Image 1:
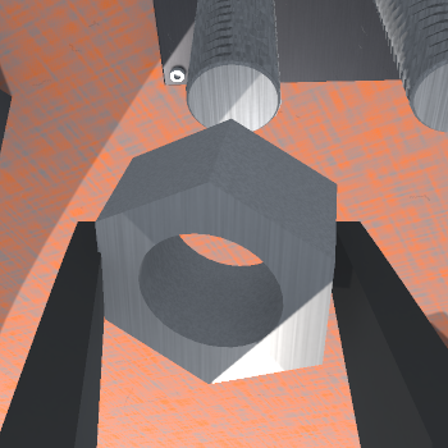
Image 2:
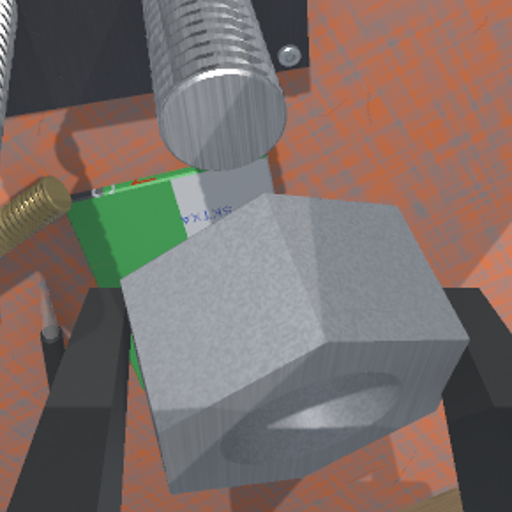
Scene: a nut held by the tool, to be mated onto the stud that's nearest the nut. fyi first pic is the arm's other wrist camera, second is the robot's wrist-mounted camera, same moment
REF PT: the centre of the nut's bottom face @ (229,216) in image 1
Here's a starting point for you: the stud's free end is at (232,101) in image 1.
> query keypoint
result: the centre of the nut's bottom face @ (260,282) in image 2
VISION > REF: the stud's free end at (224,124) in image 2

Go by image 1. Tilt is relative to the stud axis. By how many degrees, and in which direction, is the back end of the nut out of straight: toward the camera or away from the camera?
11.2°, toward the camera
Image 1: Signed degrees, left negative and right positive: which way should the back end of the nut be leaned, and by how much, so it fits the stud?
+8.7°
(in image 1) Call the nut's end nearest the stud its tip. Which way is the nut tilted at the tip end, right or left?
Right
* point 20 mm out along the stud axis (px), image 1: (231,158)
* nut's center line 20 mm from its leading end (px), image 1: (208,291)
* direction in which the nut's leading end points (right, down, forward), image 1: [0.28, -0.43, 0.86]
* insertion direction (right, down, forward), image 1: [0.12, -0.60, 0.79]
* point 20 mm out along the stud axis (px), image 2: (242,202)
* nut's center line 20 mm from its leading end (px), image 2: (311,417)
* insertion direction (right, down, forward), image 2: [-0.12, -0.59, 0.80]
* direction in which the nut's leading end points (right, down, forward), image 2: [-0.28, -0.71, 0.65]
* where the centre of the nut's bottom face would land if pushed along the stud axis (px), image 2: (224,124)
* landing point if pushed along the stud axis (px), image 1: (232,101)
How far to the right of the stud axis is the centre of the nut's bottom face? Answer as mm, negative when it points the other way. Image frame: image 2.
-0.1
